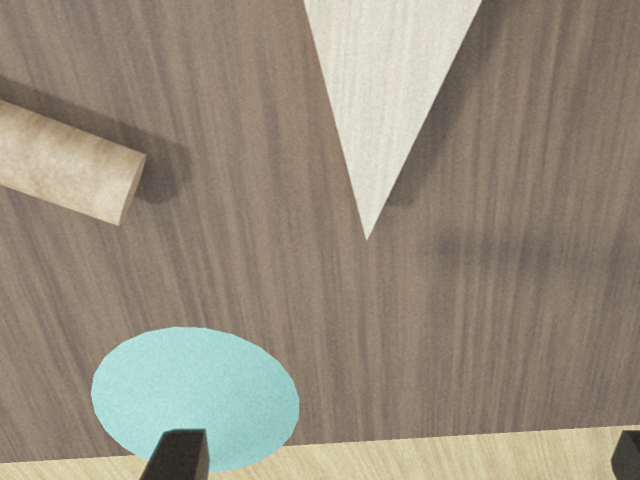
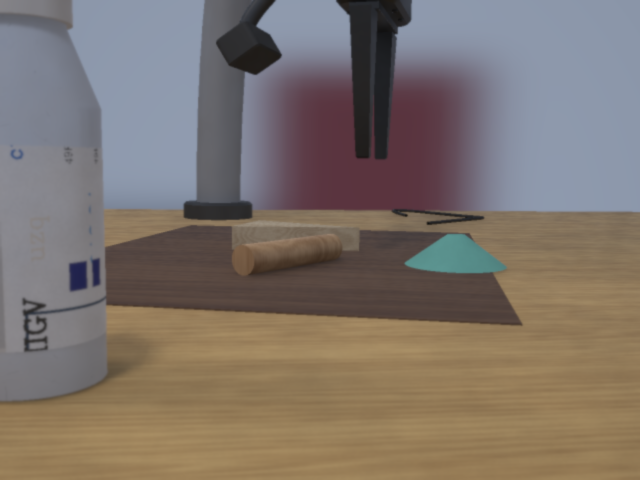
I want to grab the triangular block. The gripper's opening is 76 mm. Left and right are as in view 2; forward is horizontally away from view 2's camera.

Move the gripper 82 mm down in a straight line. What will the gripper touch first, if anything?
The table
